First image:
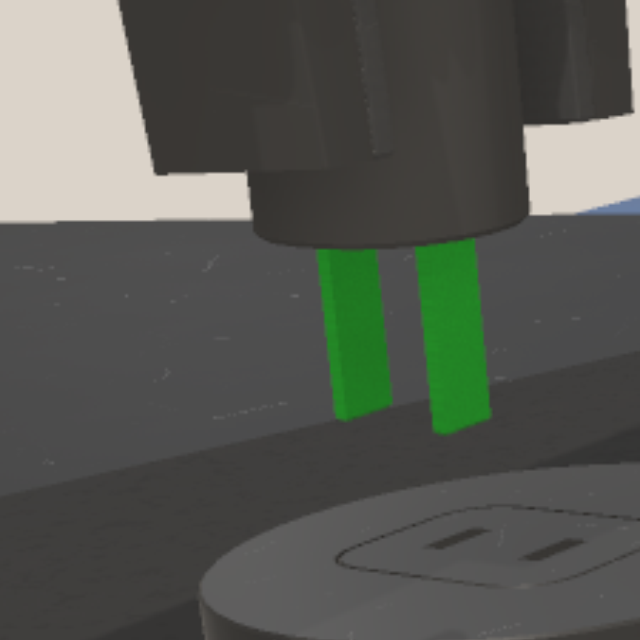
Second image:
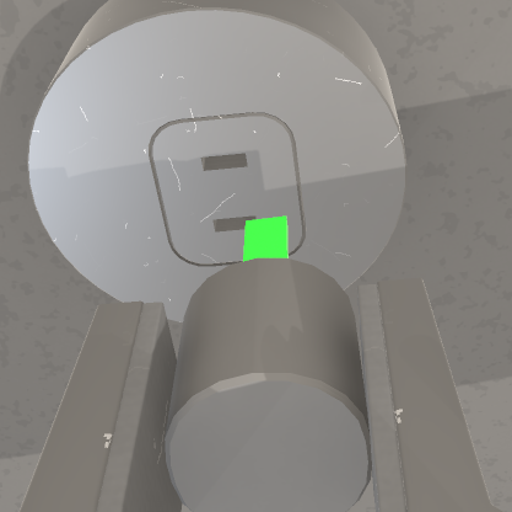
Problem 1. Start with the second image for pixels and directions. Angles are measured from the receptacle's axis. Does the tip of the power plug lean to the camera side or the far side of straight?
It leans to the far side, by 3.3°.
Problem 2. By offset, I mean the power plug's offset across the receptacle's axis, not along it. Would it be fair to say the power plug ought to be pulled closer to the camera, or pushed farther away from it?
pulled
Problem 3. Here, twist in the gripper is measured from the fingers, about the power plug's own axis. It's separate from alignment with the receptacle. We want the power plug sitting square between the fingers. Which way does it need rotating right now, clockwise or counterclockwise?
It needs rotating clockwise, by 1.7°.
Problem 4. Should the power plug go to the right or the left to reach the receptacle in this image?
The left
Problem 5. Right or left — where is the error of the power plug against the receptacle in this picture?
Right
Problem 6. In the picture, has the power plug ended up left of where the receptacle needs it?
No
